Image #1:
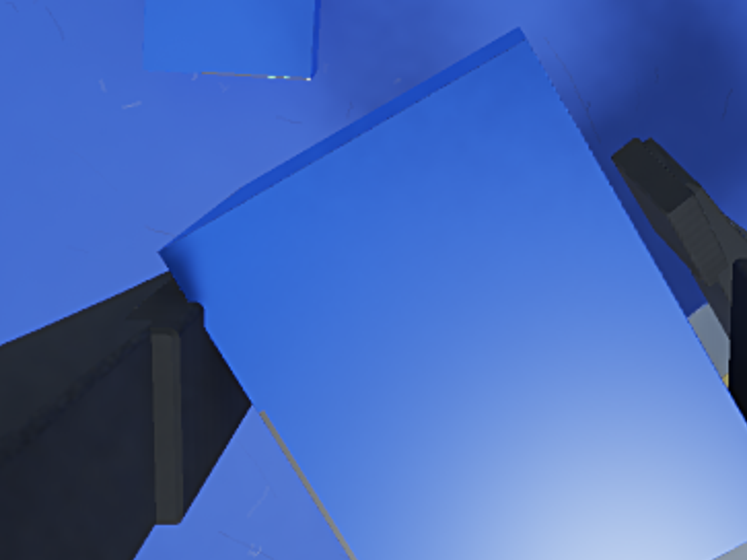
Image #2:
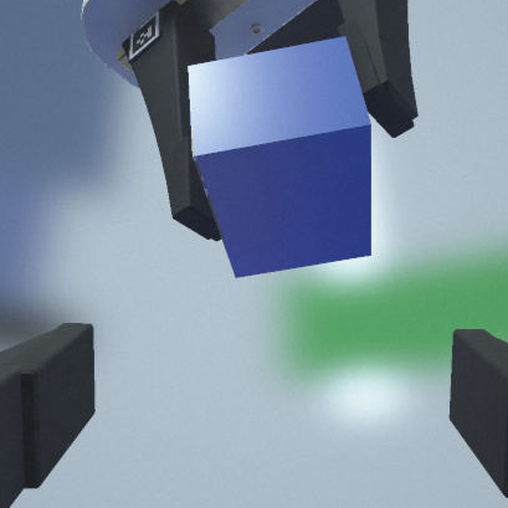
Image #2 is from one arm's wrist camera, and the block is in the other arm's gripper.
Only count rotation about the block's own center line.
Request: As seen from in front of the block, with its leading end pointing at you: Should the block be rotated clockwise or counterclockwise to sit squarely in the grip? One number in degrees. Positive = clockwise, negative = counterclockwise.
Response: -31
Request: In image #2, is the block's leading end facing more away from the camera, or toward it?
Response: Toward
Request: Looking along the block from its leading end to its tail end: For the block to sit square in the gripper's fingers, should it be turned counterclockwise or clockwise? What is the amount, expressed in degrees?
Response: 31 degrees counterclockwise
